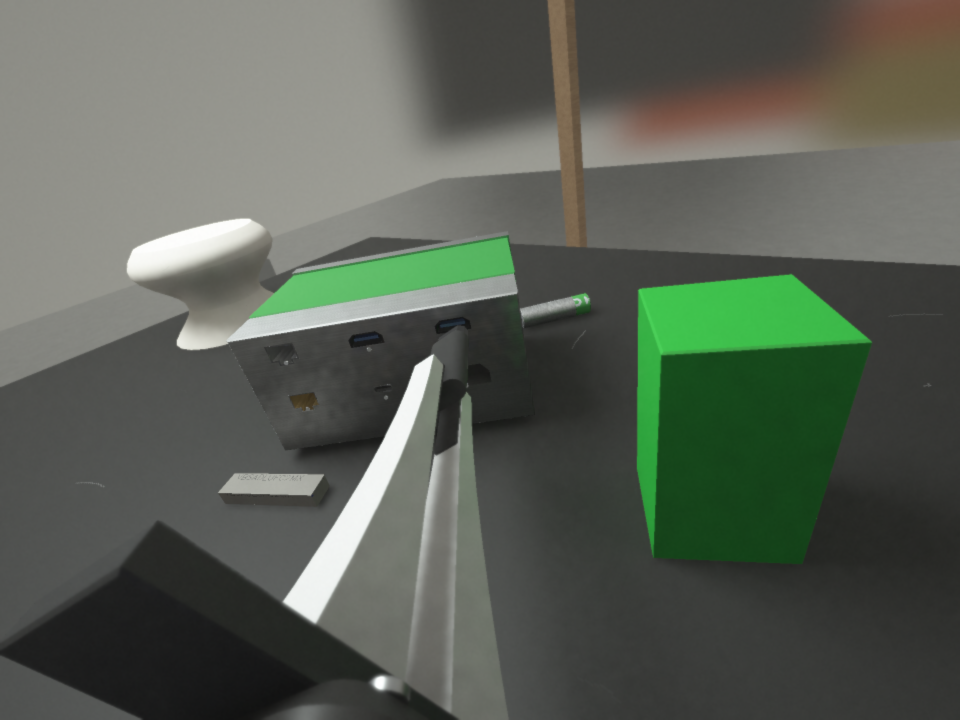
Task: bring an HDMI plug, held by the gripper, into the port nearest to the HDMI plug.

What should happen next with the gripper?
Twist the HDMI plug 25 degrees clockwise, as seen from its rear end. Then slide it straight in.
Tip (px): [451, 335]
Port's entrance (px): [452, 325]
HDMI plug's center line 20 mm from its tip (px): [448, 357]
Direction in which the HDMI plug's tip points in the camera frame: [0.00, -0.48, 0.88]
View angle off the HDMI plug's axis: 26 degrees
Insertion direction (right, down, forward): [0.00, -0.51, 0.86]
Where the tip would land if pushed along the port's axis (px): [452, 325]
